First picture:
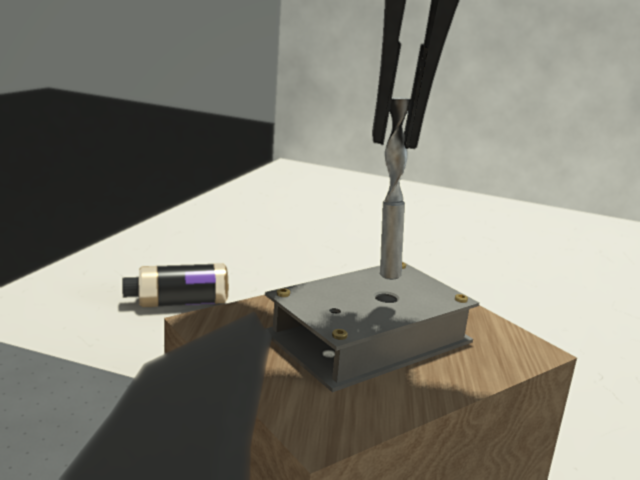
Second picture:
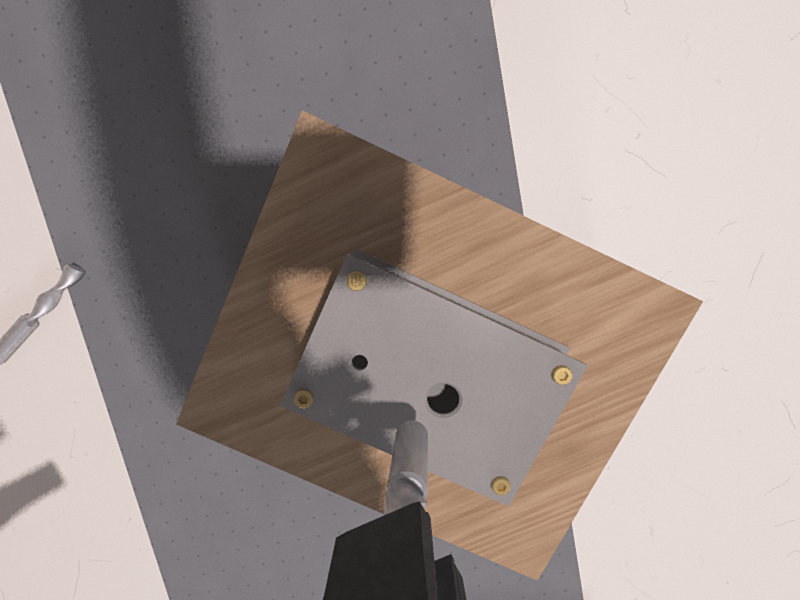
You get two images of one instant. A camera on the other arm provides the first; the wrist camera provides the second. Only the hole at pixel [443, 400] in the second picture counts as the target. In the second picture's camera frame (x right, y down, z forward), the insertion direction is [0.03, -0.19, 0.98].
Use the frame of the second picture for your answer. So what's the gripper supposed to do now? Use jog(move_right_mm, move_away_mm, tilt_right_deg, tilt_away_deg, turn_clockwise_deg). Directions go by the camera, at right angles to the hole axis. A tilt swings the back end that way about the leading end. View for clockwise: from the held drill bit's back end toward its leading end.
jog(9.3, -3.5, 1, 4, 0)
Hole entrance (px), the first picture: [386, 297]
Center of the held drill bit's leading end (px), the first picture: [390, 276]
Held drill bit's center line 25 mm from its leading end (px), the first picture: [393, 216]
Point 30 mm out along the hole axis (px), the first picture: [394, 229]
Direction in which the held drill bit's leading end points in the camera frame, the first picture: [-0.01, 0.94, 0.34]
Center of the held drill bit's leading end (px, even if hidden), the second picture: [412, 434]
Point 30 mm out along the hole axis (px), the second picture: [450, 449]
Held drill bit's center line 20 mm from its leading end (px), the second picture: [409, 468]
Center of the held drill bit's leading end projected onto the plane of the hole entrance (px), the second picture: [412, 413]
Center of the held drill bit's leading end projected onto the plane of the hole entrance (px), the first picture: [386, 307]
